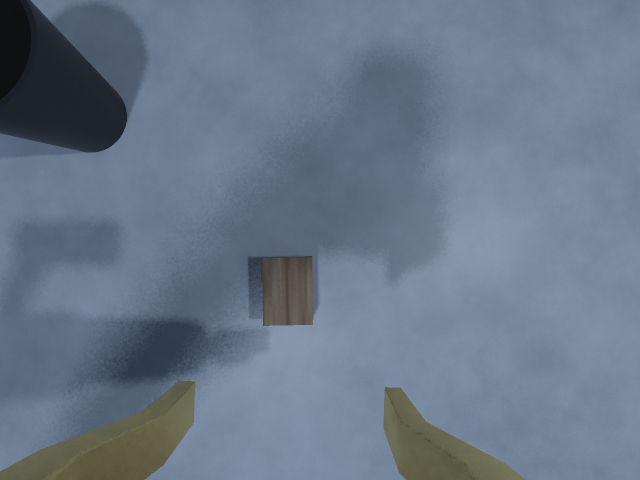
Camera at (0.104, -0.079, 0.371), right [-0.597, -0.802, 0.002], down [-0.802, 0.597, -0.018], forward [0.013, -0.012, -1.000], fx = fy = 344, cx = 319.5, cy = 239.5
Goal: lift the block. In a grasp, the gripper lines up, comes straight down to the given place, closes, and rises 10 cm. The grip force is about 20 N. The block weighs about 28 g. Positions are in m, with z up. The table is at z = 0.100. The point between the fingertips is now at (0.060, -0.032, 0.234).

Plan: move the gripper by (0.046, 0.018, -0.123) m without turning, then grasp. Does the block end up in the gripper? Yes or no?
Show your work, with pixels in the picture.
Open fingertips: (198, 293) and (298, 296)
Their height above the table: 0.010 m
Way in: a finger hits the block at (306, 288).
Answer: No

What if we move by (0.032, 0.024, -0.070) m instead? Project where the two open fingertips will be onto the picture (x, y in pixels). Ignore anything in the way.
(172, 330) and (297, 334)

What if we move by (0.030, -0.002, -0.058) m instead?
(202, 311) and (335, 315)

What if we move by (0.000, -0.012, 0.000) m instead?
(219, 384) and (408, 389)

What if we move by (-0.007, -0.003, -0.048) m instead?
(240, 369) and (379, 373)

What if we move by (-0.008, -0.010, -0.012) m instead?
(235, 391) and (409, 396)

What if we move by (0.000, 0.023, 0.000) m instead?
(147, 437) and (337, 443)
